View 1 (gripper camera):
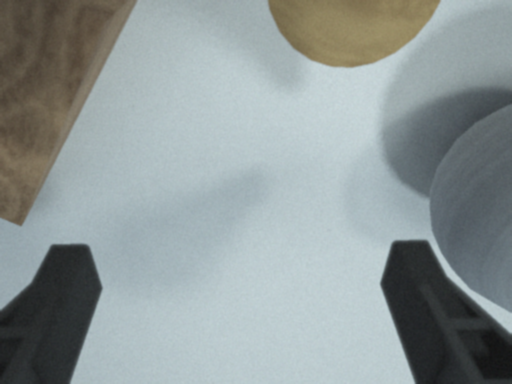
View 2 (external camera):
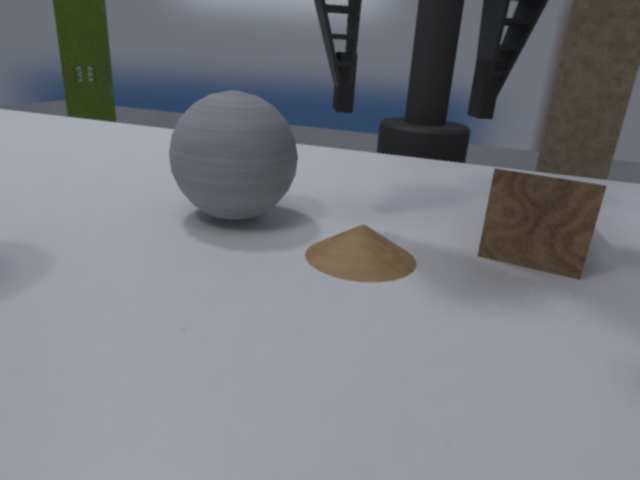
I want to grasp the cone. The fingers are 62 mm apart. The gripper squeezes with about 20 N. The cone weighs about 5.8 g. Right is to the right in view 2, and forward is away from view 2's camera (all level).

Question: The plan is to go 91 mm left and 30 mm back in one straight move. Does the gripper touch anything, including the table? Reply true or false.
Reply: true
